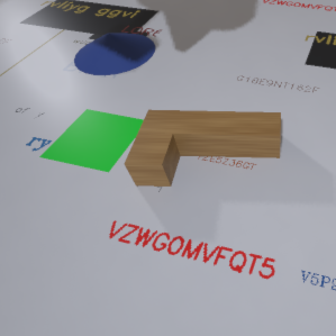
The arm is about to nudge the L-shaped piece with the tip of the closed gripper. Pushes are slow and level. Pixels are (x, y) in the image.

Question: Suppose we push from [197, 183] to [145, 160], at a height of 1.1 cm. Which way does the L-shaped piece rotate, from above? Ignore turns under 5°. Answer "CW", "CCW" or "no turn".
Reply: CW
